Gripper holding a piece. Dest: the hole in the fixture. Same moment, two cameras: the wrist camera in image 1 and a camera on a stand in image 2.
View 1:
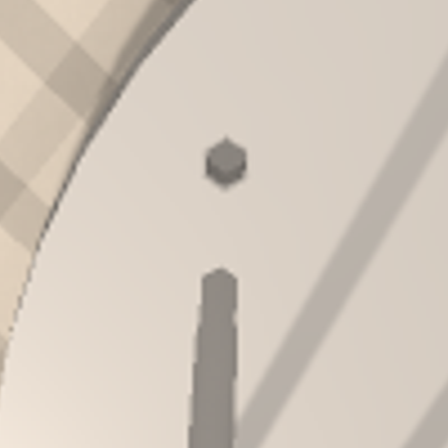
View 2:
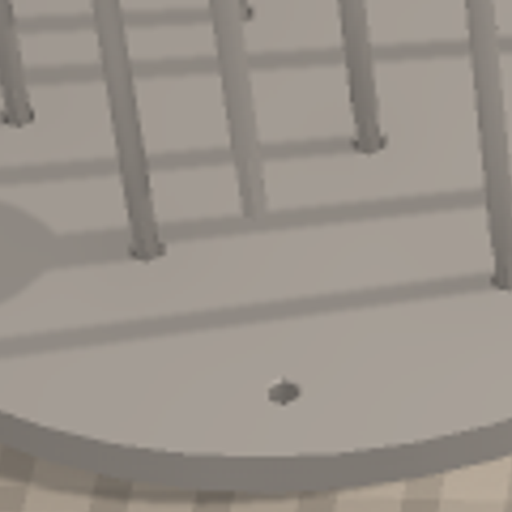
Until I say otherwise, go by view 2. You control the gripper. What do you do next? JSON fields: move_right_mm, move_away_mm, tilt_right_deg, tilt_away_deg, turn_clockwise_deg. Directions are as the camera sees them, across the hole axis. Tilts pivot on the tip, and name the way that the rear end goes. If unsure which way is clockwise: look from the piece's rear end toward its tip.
{"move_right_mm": 0.1, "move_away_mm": 0.1, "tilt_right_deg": 0, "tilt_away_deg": 0, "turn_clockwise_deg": 0}
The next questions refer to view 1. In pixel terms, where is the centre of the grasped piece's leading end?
[219, 286]
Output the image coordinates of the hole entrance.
[226, 164]
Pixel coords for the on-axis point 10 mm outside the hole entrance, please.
[224, 202]
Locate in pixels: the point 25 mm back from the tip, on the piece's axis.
[212, 414]
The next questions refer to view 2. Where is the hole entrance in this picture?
[282, 391]
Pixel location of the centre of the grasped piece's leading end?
[255, 211]
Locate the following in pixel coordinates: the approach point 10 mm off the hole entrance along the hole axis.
[274, 333]
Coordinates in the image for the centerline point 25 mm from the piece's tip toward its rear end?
[232, 53]
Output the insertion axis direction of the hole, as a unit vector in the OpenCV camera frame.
[0.01, 0.71, 0.70]
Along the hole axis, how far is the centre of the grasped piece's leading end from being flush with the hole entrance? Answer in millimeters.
30.3 mm
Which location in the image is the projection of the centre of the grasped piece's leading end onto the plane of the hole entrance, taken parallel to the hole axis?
[281, 391]
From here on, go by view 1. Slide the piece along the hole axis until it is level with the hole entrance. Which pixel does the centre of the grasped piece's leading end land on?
[226, 162]
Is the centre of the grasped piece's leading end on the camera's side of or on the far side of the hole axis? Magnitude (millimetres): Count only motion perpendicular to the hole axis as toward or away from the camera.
camera's side, 0.2 mm
